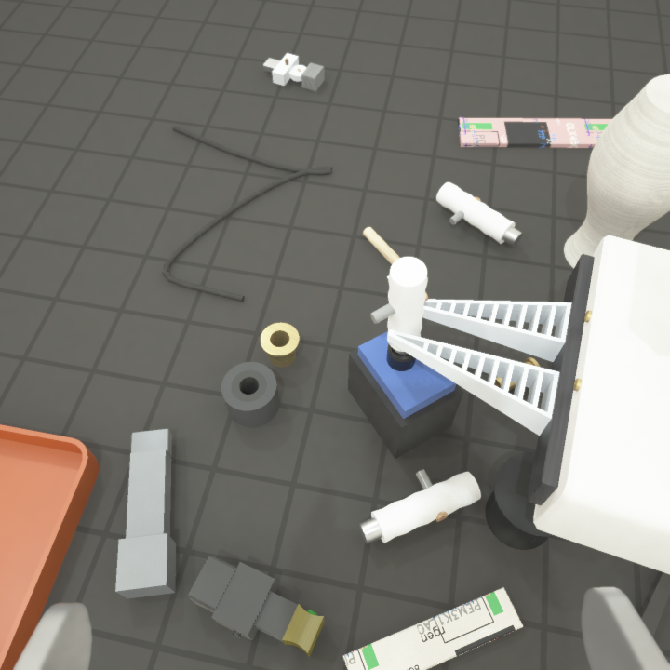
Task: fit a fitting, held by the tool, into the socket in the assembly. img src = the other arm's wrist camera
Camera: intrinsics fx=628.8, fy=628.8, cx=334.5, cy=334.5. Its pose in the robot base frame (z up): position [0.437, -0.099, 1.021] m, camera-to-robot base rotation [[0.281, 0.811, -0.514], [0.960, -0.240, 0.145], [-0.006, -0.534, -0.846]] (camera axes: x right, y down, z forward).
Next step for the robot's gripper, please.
Swing the fitting's back end 2.5° right and 3.0° away from the camera, pivoting on its bottom. Shift the fitting 1 mm towards the camera. Then slide it straight in.
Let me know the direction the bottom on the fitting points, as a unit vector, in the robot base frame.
[-0.03, 0.06, -1.00]
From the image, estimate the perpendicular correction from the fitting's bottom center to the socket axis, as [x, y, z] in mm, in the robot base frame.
[0.8, -0.4, 0.0]
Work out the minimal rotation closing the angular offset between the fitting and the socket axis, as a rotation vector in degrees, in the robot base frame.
[-4, -2, 0]
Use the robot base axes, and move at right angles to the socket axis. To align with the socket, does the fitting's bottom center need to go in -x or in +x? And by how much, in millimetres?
1 mm +x
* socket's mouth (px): (402, 349)
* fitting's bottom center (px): (403, 345)
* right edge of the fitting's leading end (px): (413, 346)
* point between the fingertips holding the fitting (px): (394, 319)
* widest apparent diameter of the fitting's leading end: 20 px
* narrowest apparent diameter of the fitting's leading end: 18 px
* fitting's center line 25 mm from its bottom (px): (405, 317)
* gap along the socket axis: 2 mm
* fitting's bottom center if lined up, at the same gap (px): (402, 346)
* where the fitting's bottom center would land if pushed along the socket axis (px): (402, 347)
